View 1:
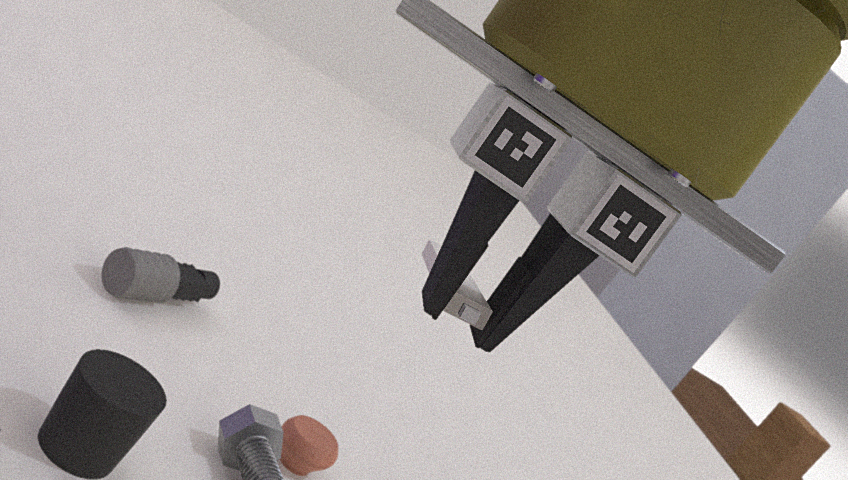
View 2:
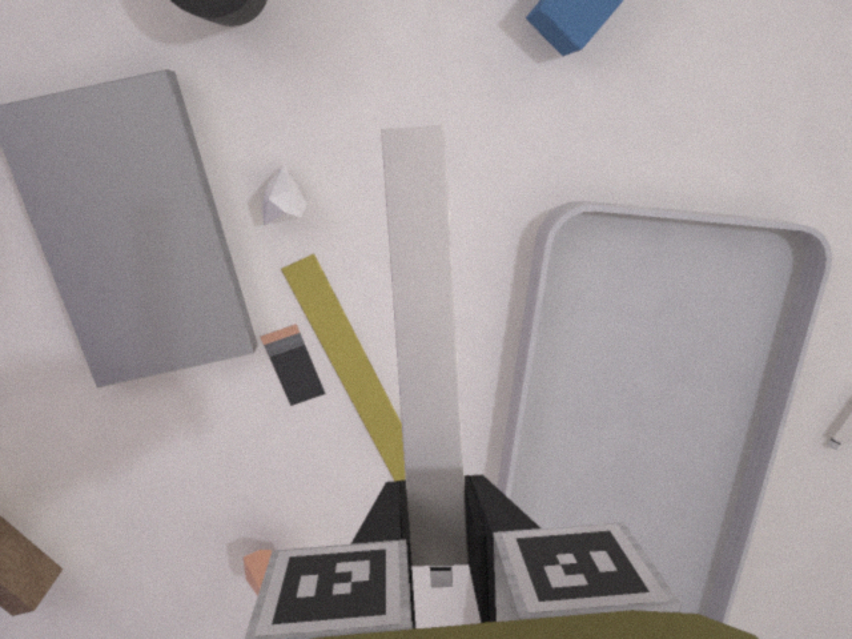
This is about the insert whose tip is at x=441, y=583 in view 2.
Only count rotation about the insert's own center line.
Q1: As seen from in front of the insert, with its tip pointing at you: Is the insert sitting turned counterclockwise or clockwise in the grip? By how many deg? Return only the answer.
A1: Counterclockwise, 7 deg
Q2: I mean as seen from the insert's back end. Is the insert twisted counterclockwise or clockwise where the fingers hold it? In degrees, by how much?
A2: Clockwise, 7 deg
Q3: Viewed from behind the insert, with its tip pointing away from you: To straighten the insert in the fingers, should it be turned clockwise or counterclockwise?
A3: Counterclockwise
